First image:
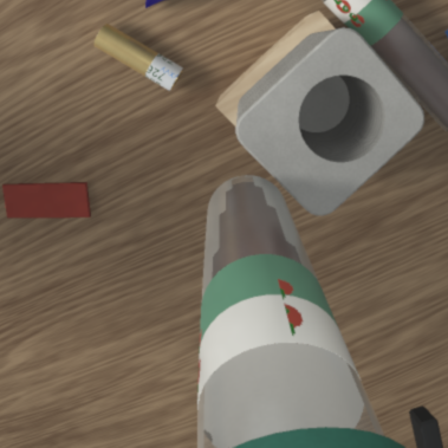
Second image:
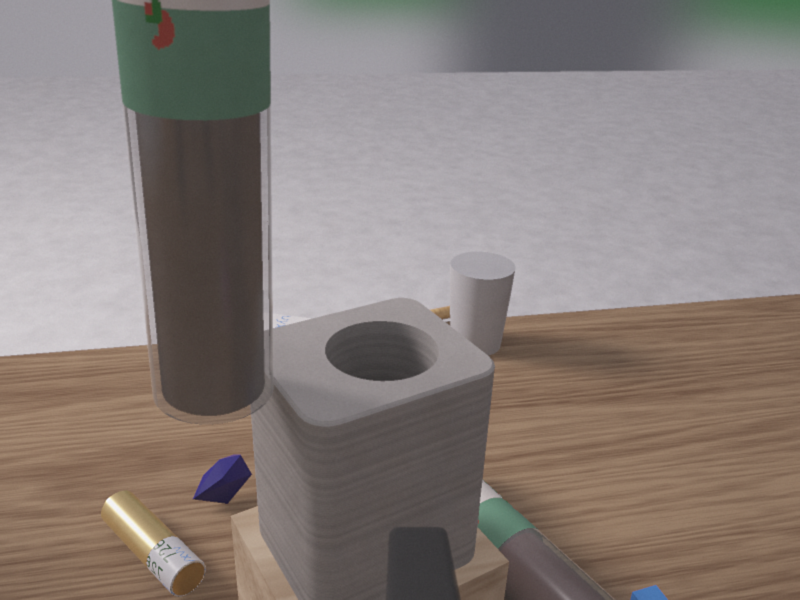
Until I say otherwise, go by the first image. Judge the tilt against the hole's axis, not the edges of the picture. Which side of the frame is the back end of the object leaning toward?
Right
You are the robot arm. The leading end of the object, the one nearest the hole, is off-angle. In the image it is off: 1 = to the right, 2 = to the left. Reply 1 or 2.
2
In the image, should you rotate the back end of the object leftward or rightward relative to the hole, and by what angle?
Leftward, 2°
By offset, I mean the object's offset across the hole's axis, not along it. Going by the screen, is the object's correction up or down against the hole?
The correction is up on the screen.
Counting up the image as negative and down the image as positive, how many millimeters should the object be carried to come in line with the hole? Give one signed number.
-30.8 mm
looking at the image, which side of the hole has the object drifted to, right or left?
left
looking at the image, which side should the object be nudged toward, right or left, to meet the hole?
right
